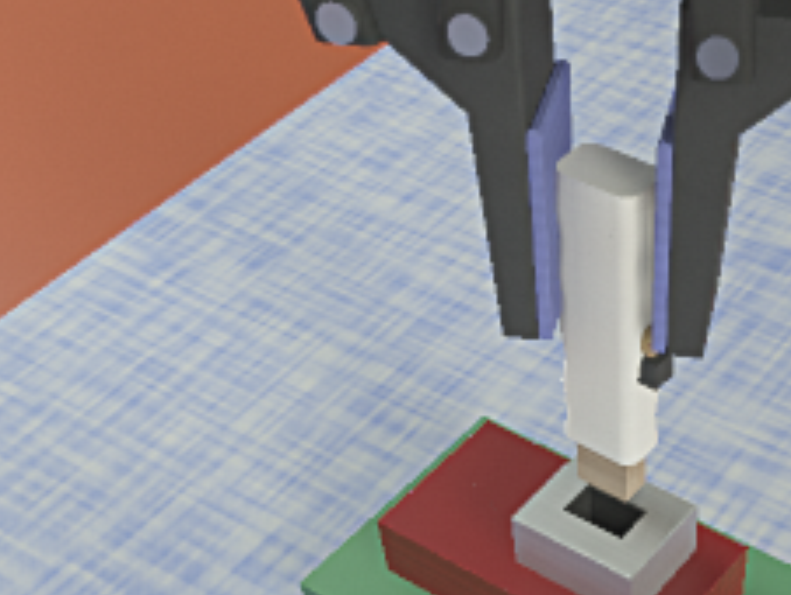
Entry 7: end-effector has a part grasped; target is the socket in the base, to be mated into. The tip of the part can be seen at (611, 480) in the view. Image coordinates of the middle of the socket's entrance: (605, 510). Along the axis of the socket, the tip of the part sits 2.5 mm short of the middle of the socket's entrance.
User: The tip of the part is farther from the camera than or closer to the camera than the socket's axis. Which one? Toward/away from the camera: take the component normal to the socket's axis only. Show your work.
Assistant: Tip at (611, 480), socket at (605, 510)
Gap along the axis ≈ 2.5 mm
Pushed straight in, it lands at (612, 492)
Its miss has a component of 18.2 px farther from the camera
Scale that way ≈ 4.45 px/mm
Offset = 18.2 / 4.45 = 4.1 mm
Final answer: Farther
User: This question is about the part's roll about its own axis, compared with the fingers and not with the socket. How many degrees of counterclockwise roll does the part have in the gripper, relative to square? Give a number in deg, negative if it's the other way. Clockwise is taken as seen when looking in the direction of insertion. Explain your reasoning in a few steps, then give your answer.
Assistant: Across its tip, its midline runs from (589, 469) to (634, 492)
Square in the fingers, that would run from (584, 477) to (639, 484)
So it's rolled about 26° clockwise
Final answer: -26
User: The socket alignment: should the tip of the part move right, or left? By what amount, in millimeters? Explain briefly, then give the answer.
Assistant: Tip at (611, 480), socket at (605, 510)
Gap along the axis ≈ 2.5 mm
Pushed straight in, it lands at (612, 492)
Its miss has a component of 7.2 px right
Scale that way ≈ 6.21 px/mm
Offset = 7.2 / 6.21 = 1.2 mm
Final answer: Left, 1.2 mm
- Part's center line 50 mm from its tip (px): (608, 190)
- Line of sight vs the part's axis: 46°
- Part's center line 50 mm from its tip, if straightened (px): (607, 191)
